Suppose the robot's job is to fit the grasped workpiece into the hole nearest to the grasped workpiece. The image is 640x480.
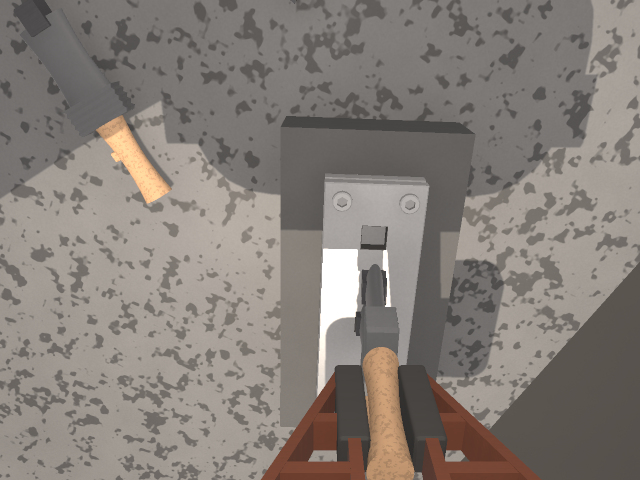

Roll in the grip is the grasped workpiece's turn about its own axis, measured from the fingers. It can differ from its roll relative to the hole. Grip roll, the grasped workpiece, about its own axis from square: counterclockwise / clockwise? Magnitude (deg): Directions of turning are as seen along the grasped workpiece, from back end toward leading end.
0°
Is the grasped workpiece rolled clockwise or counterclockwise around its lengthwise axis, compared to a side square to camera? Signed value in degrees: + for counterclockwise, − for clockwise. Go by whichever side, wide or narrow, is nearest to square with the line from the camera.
-7
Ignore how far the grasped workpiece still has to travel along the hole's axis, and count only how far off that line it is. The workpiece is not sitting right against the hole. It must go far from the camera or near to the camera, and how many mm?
Near to the camera, by 11 mm.
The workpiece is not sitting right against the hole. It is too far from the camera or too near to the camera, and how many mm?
Too far from the camera, by 11 mm.
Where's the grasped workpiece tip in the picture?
(373, 279)
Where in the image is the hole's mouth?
(374, 238)
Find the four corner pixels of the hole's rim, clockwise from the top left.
(362, 226), (387, 227), (385, 249), (360, 248)
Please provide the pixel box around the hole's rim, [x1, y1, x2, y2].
[360, 226, 387, 249]
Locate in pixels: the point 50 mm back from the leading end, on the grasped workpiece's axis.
(383, 393)
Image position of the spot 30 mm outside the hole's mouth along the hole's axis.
(383, 284)
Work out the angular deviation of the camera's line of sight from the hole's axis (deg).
24°
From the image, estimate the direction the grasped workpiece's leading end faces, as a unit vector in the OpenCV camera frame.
[0.06, -0.41, 0.91]
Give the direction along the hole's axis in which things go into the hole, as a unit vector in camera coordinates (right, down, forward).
[0.02, -0.40, 0.92]
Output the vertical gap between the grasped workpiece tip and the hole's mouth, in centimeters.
0.7 cm
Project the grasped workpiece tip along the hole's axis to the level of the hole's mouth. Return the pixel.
(371, 269)
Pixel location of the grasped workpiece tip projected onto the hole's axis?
(375, 247)
